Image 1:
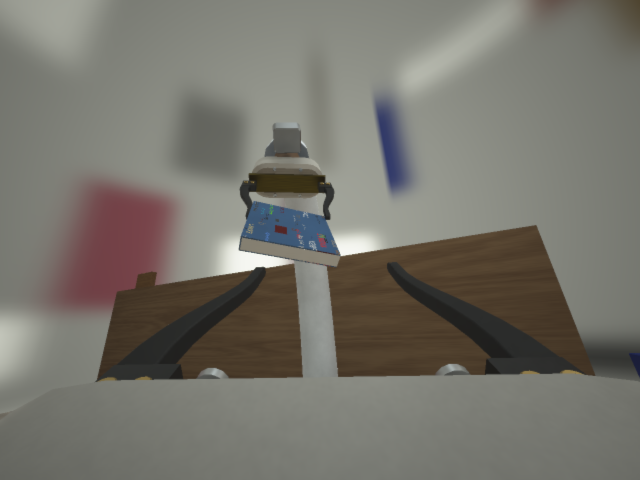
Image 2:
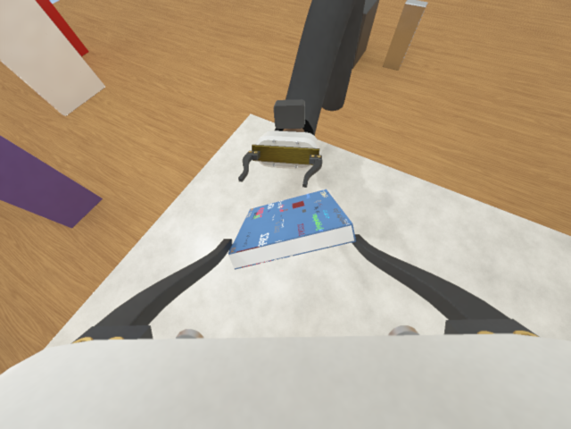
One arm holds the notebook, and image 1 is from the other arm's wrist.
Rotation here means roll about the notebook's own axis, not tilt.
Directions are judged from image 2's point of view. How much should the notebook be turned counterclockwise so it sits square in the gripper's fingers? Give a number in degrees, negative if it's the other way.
-13
